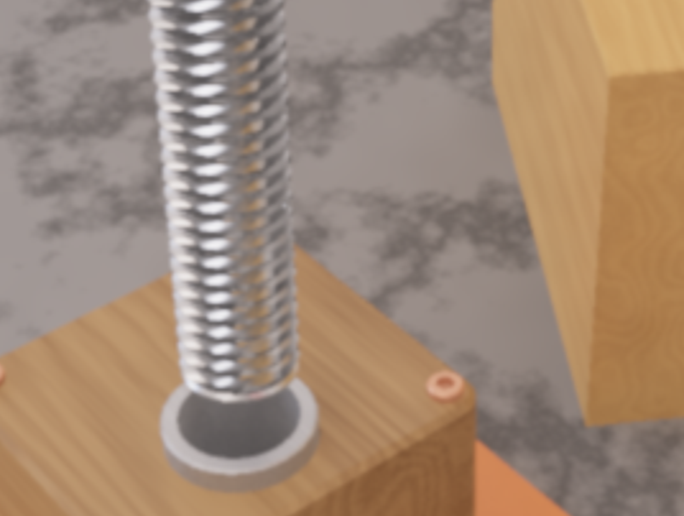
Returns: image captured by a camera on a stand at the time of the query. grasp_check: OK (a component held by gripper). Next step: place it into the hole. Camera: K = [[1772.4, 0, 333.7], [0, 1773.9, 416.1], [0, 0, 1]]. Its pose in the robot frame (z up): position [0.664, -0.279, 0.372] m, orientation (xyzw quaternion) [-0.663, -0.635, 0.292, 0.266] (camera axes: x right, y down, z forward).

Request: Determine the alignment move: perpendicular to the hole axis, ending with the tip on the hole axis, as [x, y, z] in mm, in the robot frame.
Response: [-2.1, -1.3, 0.0]

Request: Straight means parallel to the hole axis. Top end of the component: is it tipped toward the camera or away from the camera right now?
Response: away

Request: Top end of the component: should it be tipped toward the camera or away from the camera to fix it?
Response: toward

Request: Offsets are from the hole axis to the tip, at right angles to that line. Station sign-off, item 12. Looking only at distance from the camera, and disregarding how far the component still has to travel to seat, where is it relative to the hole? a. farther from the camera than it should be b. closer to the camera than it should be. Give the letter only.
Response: b

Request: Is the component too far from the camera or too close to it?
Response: Too close to the camera, by 2.2 mm.

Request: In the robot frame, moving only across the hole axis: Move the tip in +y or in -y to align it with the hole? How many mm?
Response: -y, 1.3 mm

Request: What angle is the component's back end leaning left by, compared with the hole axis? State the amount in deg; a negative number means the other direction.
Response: -2

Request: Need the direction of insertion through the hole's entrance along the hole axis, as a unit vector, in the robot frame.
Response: [0.00, 0.00, -1.00]
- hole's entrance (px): (238, 415)
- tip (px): (240, 370)
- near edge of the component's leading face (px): (244, 403)
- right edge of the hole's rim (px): (300, 408)
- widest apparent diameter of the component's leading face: 110 px
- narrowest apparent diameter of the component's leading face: 63 px
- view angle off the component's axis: 55 degrees
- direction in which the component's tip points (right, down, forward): [0.02, 0.80, 0.60]
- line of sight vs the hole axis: 47 degrees
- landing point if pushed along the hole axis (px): (246, 423)
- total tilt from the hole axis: 7 degrees
